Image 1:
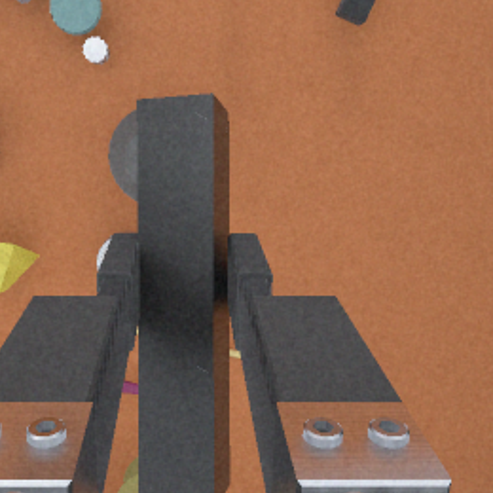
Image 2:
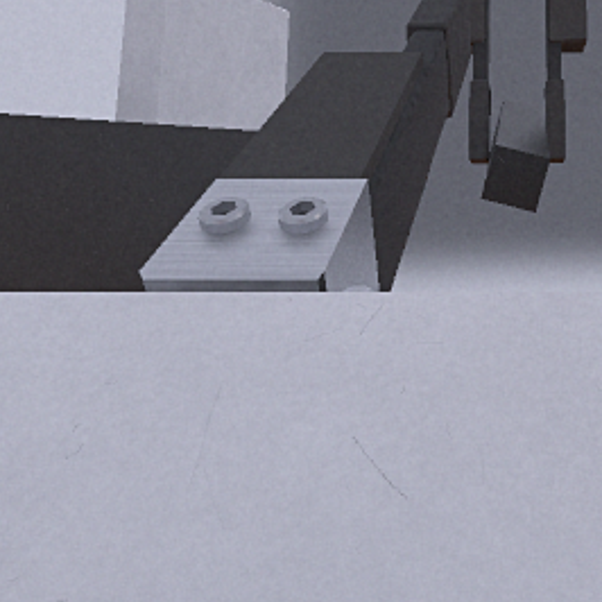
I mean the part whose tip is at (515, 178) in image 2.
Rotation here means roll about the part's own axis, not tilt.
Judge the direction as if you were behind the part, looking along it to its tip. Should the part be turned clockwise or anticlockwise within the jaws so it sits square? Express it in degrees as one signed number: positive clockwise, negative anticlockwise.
15.6

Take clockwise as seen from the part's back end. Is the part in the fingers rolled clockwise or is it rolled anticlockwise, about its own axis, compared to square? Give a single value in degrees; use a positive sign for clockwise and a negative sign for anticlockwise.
-15.6

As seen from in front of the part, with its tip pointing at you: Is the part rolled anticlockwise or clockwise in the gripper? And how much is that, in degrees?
Clockwise, 15.6°

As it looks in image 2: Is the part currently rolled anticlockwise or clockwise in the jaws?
Clockwise

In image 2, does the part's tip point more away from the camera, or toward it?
Toward
